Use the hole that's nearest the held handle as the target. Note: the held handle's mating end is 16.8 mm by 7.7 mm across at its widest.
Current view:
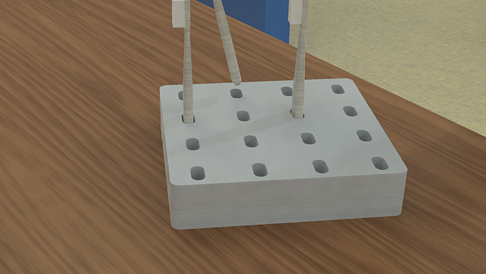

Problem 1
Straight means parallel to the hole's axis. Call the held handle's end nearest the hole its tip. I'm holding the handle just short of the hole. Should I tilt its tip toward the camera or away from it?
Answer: Away from the camera.
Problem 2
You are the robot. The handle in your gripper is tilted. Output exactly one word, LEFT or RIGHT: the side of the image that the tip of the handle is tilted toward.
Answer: RIGHT
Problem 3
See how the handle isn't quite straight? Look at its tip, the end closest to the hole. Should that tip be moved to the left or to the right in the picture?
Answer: Left
